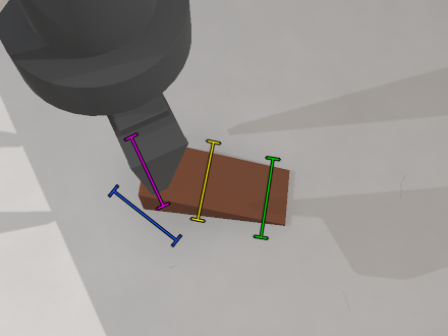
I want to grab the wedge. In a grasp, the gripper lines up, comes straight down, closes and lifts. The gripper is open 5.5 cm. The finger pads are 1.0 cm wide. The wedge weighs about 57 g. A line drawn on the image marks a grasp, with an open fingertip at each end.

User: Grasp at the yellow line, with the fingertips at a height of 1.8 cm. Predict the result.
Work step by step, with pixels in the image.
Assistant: Open fingertips: (197, 219) and (213, 142)
Way in: clear.
The fingers overlap it by 0.3 cm from their tips.
Width at the pads: 3.9 cm
Once gripped, the pads press on it about 5° from head-on.
Weight: about 57 g
Center of mass: (198, 182), 0.5 cm horizontally from the middle of where it's gripped
The pads can hold that.
Answer: It's held firmly, and lifts cleanly.
